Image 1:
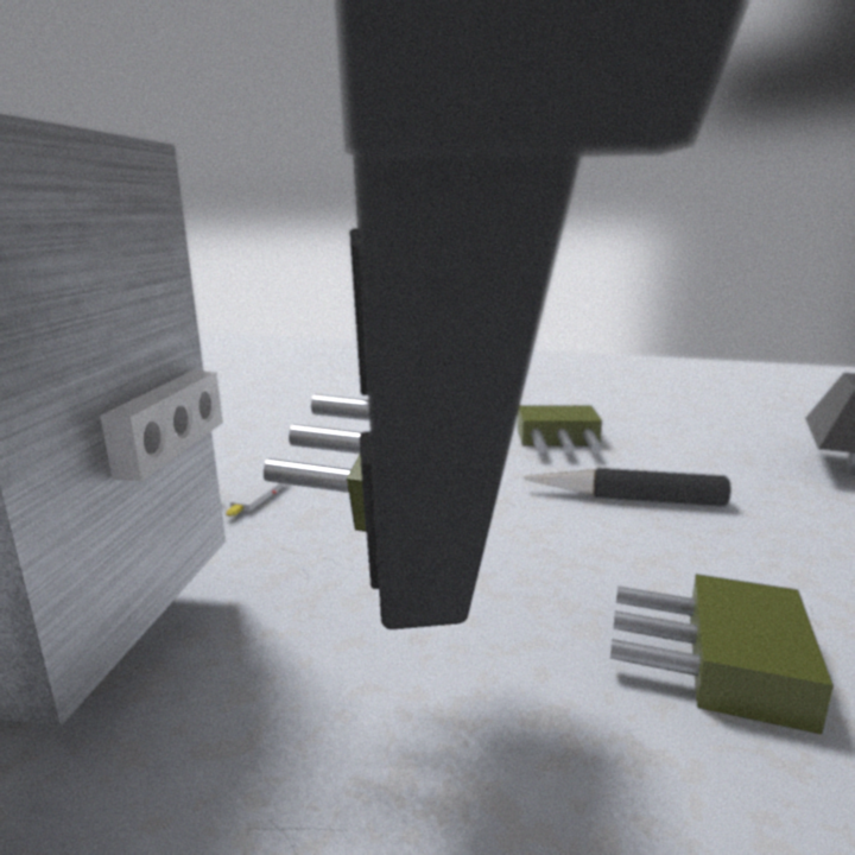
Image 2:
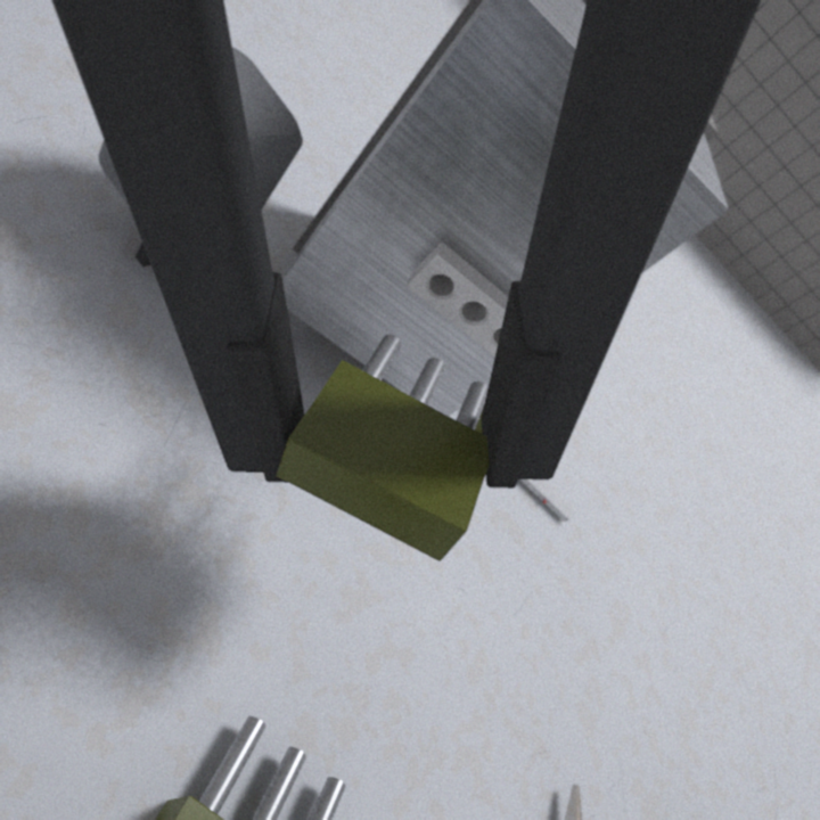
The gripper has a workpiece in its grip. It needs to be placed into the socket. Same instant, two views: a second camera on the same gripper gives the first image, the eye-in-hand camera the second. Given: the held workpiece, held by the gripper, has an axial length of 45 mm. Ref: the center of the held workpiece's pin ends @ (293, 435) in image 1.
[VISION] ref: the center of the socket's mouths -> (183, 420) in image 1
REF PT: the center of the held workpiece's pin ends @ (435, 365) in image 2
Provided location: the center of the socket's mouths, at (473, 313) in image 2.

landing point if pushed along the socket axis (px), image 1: (167, 430)
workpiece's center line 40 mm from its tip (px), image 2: (376, 485)
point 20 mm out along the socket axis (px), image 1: (265, 423)
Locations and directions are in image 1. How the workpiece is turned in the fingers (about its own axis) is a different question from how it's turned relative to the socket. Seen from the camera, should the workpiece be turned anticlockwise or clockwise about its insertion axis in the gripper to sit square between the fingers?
Anticlockwise
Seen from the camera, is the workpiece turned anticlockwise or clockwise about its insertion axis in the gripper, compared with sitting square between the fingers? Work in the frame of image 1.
Clockwise
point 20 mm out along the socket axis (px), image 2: (462, 358)
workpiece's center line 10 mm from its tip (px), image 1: (337, 440)
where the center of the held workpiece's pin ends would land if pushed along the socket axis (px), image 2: (455, 298)
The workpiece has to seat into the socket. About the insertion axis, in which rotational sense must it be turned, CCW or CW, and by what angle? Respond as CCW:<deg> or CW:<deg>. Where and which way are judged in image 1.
CW:17
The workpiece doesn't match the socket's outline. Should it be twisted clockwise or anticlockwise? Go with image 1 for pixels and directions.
clockwise
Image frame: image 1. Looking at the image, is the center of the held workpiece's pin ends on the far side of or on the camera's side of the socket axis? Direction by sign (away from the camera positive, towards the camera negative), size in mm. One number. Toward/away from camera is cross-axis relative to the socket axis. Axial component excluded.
-6.4
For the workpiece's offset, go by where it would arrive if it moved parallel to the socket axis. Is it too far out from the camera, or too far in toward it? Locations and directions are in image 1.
Too far in toward the camera, 6.4 mm.
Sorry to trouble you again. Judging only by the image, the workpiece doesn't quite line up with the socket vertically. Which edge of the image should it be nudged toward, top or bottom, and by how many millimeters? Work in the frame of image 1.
Top, 2.4 mm
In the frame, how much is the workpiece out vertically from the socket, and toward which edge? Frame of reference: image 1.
2.4 mm, toward the bottom edge
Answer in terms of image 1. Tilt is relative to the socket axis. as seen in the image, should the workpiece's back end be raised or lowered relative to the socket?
it should be raised.
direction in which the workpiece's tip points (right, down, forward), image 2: [0.32, -0.64, 0.70]
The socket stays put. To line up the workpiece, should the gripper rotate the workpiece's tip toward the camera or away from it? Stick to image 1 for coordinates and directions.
Rotate the tip 5° toward the camera.
